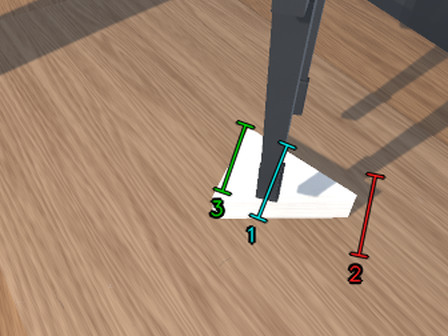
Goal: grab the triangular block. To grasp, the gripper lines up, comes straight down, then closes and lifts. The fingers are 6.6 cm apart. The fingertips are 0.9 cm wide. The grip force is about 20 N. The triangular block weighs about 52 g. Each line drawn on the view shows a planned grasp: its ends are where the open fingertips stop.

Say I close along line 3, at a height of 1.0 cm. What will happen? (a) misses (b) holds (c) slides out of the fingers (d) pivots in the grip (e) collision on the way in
e
